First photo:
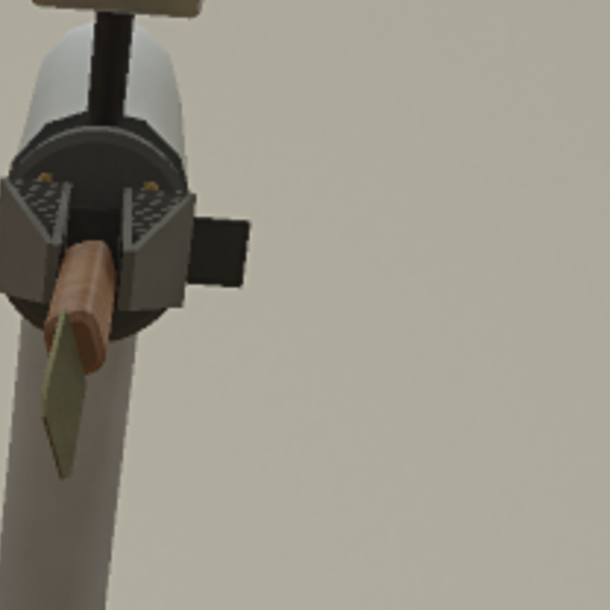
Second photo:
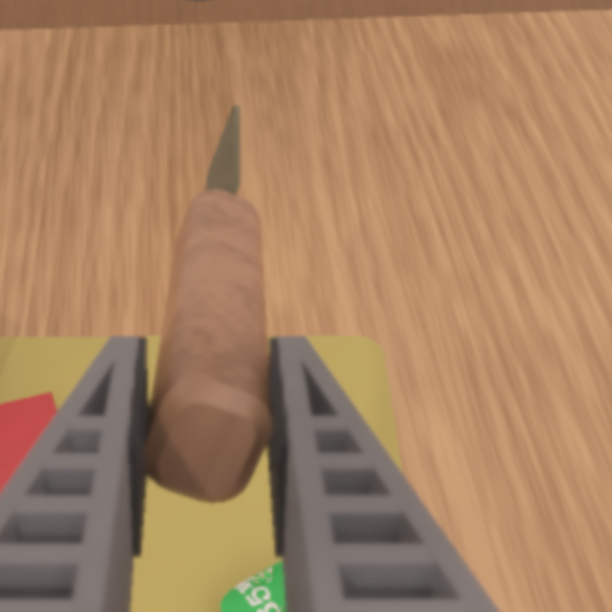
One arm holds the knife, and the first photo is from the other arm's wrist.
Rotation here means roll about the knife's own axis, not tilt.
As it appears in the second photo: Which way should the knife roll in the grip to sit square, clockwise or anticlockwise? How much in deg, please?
21 deg anticlockwise
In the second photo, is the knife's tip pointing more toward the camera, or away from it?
Away
